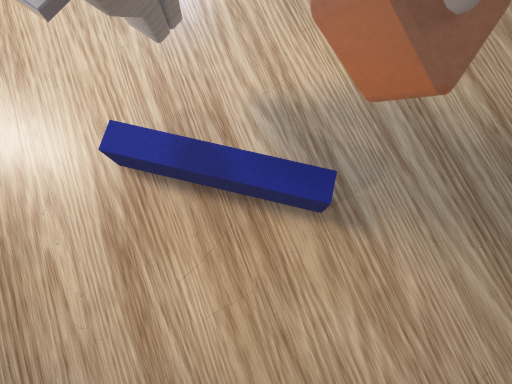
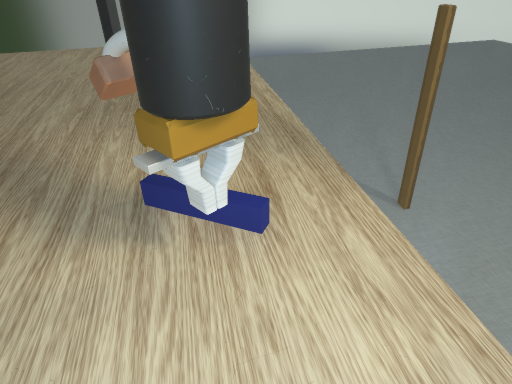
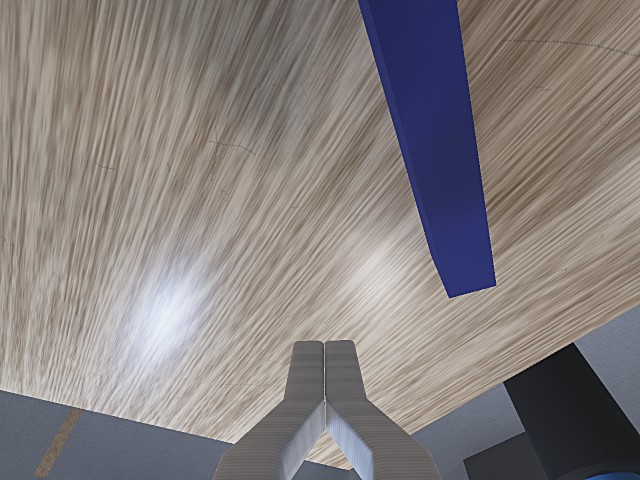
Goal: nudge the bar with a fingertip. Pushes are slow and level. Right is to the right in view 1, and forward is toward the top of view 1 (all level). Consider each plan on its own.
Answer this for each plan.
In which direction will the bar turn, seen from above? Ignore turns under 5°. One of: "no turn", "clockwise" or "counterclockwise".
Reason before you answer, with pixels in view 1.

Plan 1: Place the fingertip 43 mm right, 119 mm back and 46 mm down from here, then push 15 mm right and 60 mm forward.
Center of mass: (219, 167)
Path: (240, 256) to (265, 157)
Looking along the push, its line passes 26 mm right of the center of mass.
Pushing on the right turns it counterclockwise.
Answer: counterclockwise

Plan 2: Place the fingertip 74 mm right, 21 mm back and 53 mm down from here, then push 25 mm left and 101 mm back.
Center of mass: (219, 167)
Path: (289, 106) to (251, 262)
Looking along the push, its line passes 32 mm left of the center of mass.
Pushing on the left turns it clockwise.
Answer: clockwise
